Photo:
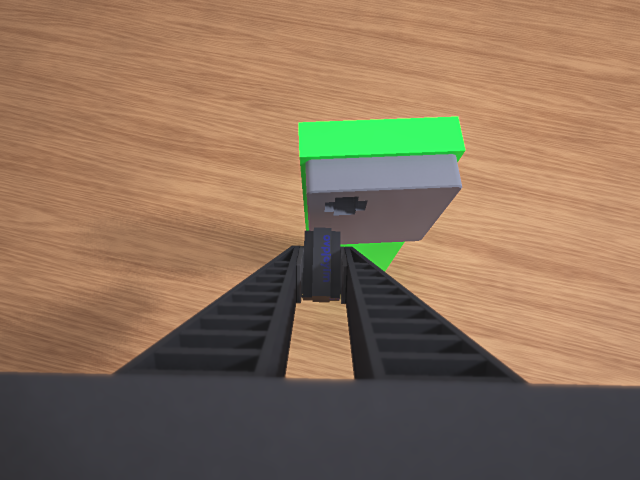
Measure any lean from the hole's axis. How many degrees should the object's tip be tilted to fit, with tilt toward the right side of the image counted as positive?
-4.1°
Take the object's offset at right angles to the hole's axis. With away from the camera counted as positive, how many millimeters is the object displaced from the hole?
9.1 mm
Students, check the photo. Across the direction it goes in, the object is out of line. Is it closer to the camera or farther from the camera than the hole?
Farther
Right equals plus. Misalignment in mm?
-10.3 mm
